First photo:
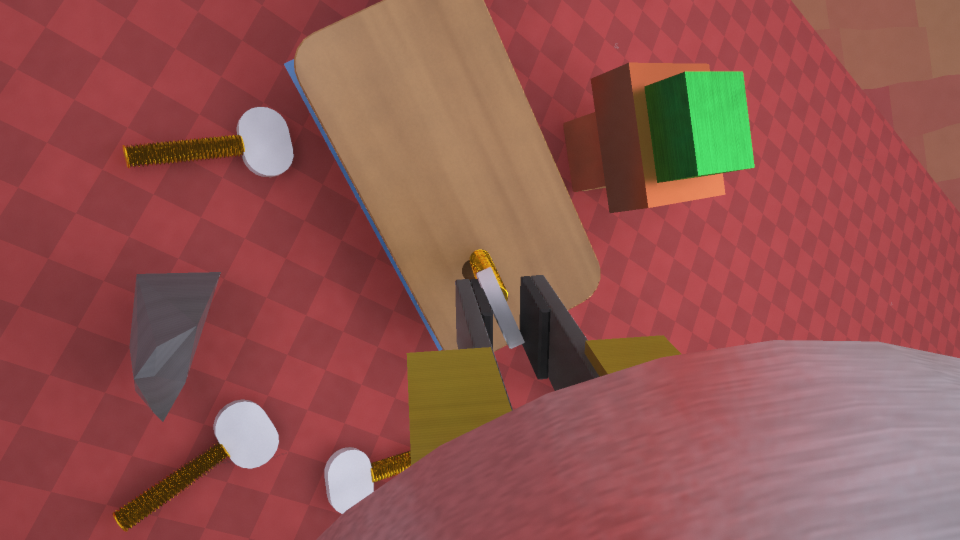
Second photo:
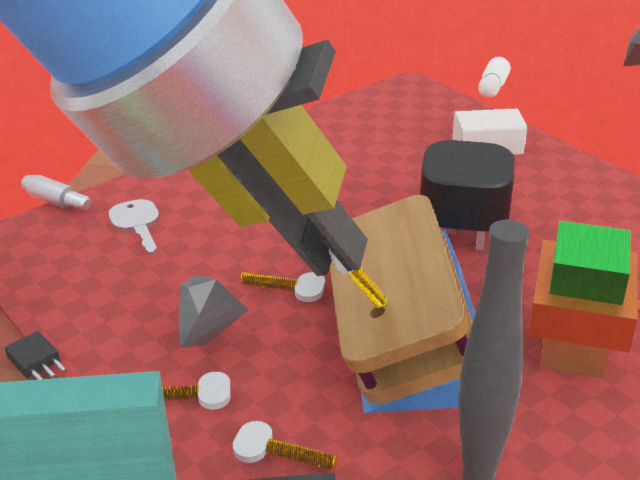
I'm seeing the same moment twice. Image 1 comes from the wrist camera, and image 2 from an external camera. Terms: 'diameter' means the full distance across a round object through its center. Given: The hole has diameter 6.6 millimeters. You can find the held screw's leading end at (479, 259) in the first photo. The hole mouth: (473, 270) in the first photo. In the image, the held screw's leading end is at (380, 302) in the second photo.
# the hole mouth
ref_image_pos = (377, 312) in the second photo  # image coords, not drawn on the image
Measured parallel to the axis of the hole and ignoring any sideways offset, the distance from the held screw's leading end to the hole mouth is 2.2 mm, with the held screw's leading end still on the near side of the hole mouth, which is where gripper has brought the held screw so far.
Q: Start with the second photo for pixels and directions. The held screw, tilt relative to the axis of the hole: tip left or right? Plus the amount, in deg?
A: Right, 10°
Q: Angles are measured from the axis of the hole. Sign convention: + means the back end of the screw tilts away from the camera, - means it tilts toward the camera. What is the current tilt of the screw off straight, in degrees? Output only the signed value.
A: -5
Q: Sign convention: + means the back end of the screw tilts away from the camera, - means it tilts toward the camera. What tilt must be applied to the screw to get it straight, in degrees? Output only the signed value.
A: +5
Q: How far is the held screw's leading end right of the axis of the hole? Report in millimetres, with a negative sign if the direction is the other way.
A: 3
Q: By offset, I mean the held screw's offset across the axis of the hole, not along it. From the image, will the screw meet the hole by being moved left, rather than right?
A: Yes
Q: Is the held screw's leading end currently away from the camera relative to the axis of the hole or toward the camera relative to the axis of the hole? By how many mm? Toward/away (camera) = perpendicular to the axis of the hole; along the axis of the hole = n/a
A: Away, 2 mm
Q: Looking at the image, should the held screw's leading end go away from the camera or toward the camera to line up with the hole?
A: Toward
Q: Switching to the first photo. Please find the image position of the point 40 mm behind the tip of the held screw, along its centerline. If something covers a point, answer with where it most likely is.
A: (505, 319)
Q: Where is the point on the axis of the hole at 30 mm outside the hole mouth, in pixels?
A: (501, 292)
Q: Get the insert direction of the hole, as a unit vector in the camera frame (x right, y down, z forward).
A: [-0.23, -0.17, 0.96]
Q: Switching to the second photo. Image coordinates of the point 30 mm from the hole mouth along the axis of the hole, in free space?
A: (351, 258)
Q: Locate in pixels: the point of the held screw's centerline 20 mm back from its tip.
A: (357, 273)
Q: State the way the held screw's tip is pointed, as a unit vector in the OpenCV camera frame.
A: [0.51, 0.61, 0.61]
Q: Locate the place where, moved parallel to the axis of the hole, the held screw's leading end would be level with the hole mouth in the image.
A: (382, 305)
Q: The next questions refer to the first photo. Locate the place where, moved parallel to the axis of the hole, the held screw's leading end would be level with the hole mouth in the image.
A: (478, 258)
